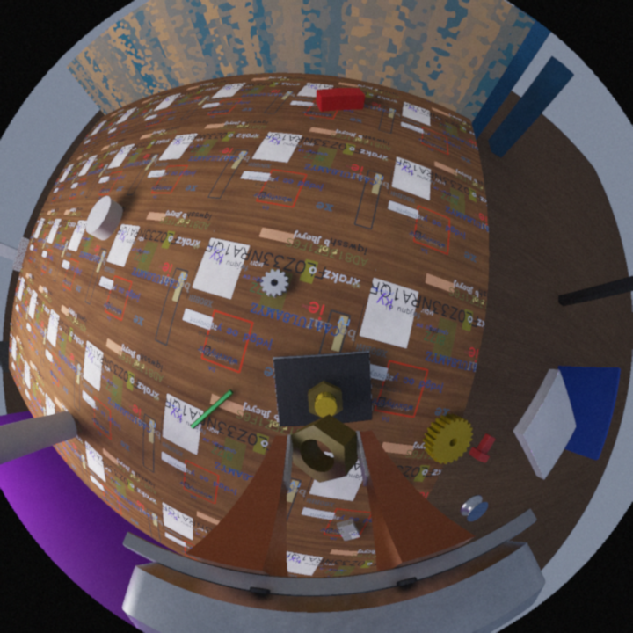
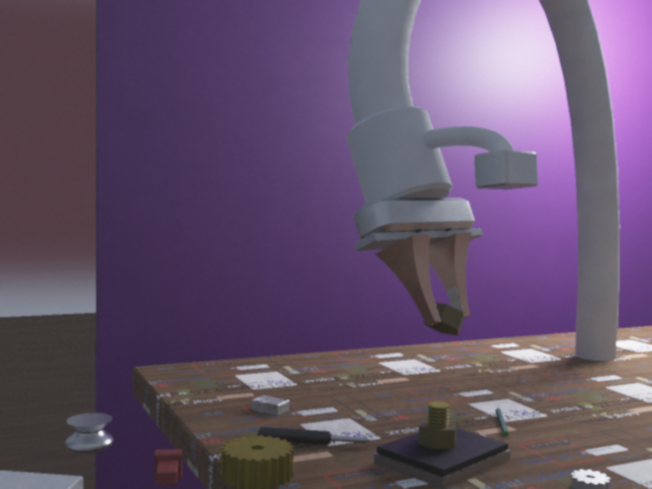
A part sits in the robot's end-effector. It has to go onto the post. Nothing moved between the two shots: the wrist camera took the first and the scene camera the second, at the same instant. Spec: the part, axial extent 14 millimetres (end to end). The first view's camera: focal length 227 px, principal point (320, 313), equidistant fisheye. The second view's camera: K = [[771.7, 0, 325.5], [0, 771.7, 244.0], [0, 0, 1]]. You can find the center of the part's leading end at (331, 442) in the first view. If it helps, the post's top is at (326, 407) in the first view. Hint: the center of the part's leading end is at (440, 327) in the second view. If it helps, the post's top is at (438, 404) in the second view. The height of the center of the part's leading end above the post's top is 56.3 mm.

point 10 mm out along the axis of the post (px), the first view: (326, 412)
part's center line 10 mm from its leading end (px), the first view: (320, 452)
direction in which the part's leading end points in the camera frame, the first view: [0.51, 0.03, 0.86]
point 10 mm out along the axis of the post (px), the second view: (439, 390)
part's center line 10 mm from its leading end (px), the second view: (445, 314)
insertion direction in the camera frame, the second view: [-0.03, 1.00, 0.08]
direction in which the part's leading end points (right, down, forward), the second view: [-0.37, 0.88, -0.31]
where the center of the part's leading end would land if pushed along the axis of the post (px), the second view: (437, 404)
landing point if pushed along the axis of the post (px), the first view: (327, 408)
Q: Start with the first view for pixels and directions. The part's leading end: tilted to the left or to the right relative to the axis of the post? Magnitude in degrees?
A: right, 31°
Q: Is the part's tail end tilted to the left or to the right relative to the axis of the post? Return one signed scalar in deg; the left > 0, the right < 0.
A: 31
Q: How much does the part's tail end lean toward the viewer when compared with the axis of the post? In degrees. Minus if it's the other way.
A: 0
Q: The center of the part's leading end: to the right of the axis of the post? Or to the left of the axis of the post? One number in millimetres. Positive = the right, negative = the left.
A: 0.7
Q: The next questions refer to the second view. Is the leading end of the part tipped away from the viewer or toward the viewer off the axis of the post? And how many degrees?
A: toward, 27°
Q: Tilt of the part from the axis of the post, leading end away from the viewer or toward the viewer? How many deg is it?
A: toward, 27°
